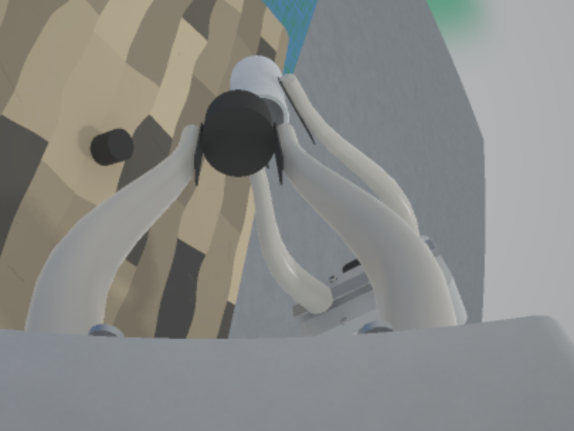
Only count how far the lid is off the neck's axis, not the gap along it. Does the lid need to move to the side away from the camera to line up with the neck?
Yes

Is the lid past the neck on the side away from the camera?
No

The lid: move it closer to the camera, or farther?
Farther

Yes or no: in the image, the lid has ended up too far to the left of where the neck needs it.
Yes

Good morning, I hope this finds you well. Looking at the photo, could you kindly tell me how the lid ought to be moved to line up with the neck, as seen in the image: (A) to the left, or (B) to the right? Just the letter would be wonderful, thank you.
B
